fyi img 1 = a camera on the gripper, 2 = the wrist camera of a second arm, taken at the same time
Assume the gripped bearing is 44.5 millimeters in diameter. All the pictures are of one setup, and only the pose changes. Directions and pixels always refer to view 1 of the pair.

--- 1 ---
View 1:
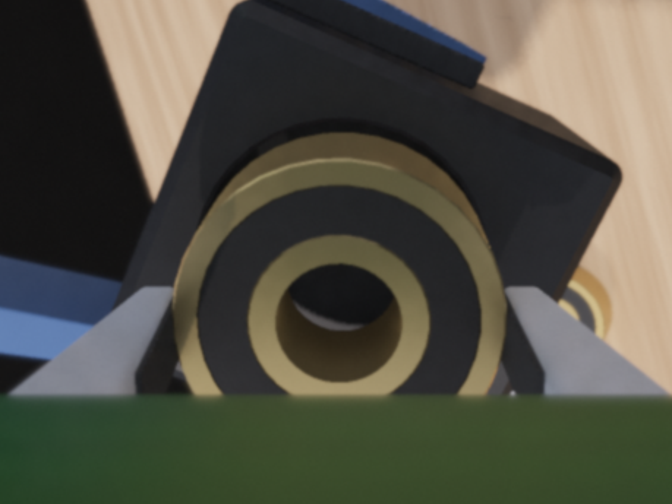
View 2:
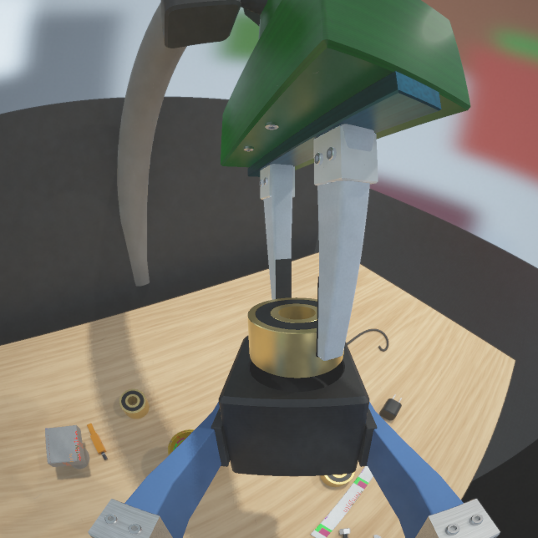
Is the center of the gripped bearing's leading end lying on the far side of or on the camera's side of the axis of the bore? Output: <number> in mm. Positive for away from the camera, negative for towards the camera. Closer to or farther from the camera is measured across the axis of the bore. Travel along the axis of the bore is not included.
0
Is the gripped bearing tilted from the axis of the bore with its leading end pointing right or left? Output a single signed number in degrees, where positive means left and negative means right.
-1
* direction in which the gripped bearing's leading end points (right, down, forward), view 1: [0.03, -0.28, 0.96]
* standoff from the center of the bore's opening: 7 mm

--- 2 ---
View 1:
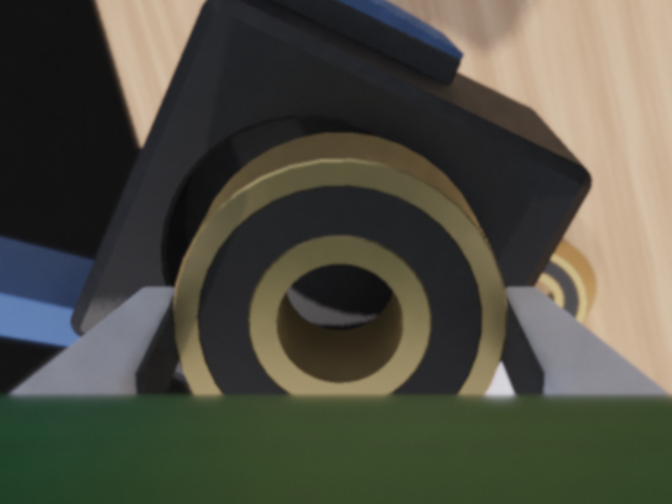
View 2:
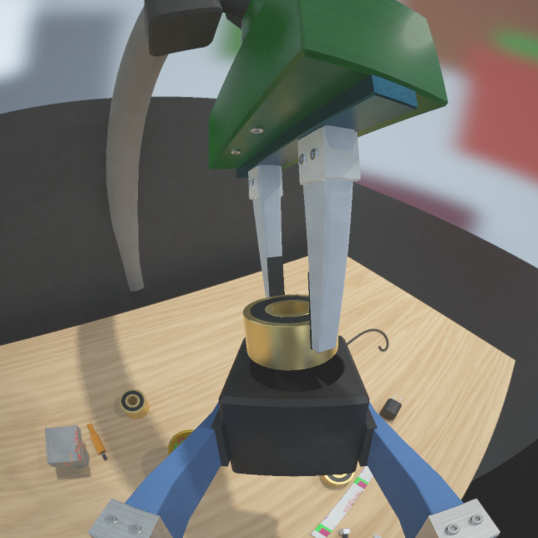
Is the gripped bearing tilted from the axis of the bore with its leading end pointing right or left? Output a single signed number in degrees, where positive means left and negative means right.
0
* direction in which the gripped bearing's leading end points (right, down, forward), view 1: [0.00, -0.29, 0.96]
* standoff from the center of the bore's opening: 8 mm

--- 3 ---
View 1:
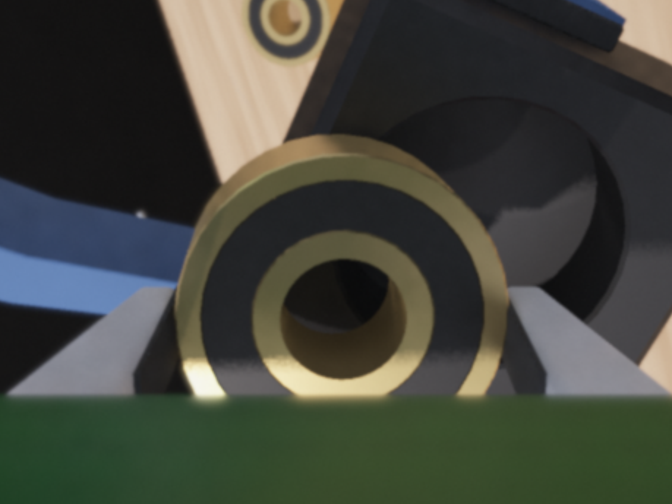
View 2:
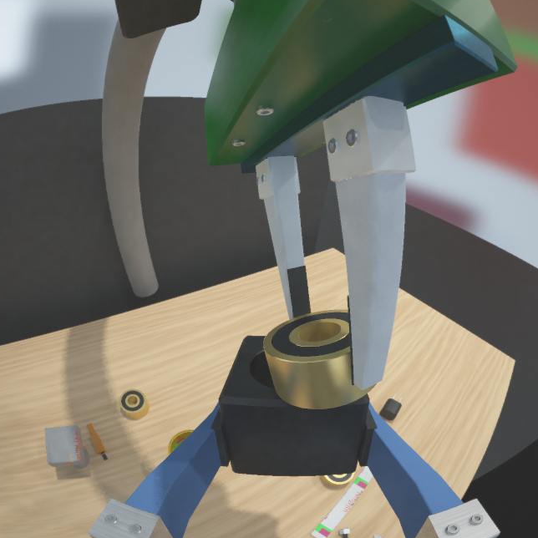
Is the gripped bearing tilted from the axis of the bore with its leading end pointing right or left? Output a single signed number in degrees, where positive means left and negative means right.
6
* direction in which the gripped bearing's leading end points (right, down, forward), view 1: [-0.07, -0.24, 0.97]
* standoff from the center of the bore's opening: 6 mm

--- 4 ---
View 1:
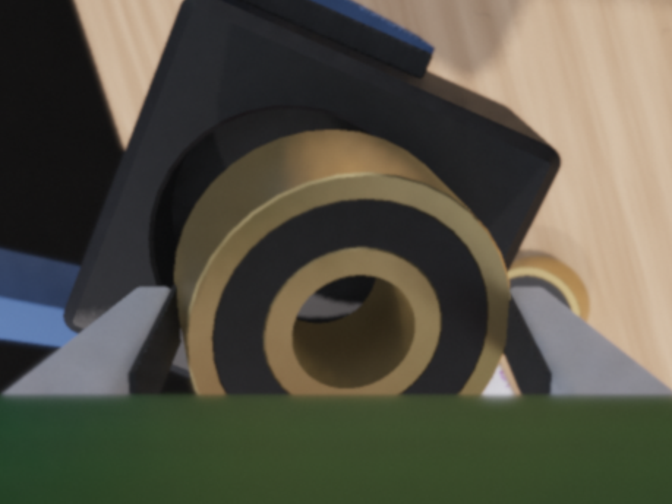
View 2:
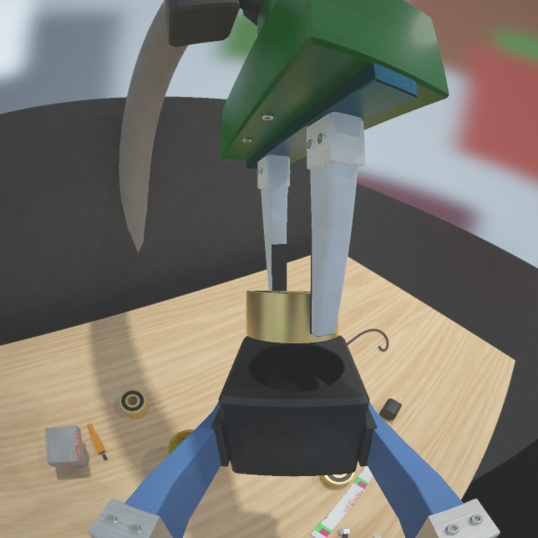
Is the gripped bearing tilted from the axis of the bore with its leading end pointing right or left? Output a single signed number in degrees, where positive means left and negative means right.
13
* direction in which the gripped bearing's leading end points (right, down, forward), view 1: [-0.22, -0.38, 0.90]
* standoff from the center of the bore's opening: 14 mm

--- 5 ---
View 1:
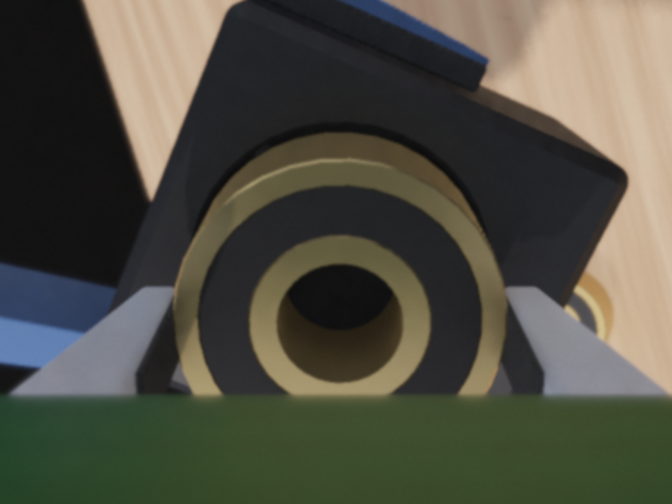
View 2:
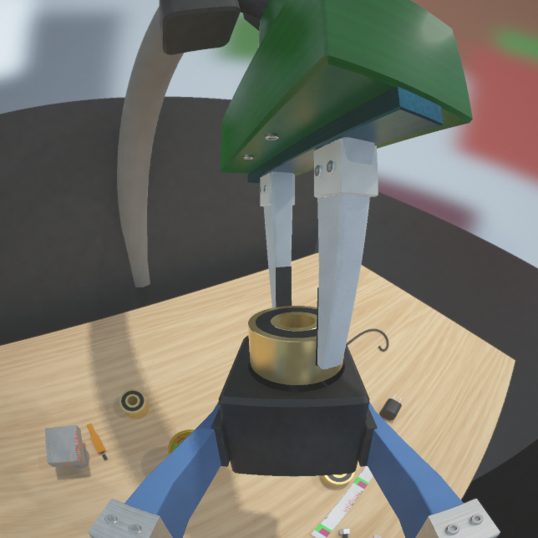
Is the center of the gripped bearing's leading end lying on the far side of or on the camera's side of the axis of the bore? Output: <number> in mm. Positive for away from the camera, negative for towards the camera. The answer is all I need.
0
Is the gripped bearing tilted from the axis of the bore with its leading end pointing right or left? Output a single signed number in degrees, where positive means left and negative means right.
0
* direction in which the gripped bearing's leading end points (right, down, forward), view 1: [0.00, -0.29, 0.96]
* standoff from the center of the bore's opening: 3 mm

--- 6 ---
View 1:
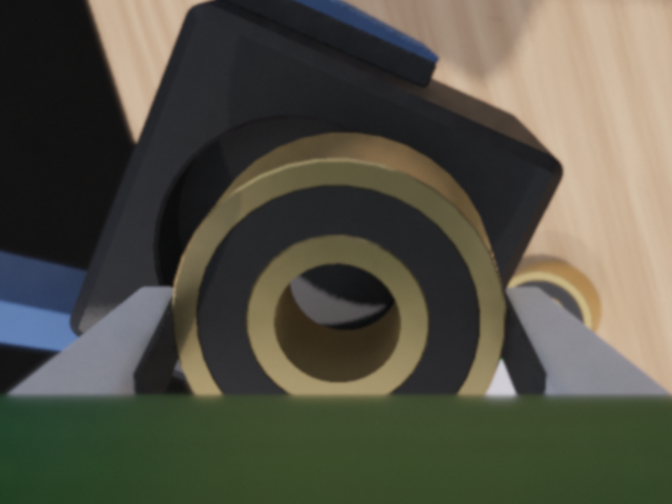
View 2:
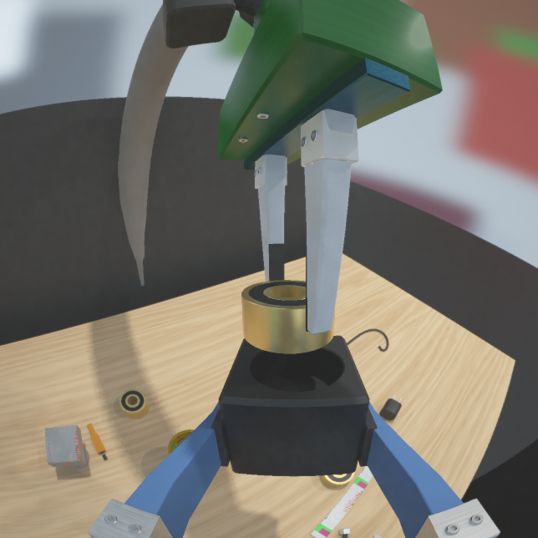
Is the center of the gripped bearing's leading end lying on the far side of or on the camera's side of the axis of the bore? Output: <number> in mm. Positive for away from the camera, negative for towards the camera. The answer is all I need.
-2
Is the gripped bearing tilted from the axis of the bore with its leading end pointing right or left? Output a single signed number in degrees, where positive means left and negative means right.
-2
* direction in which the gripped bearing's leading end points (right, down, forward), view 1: [0.06, -0.28, 0.96]
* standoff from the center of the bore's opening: 15 mm
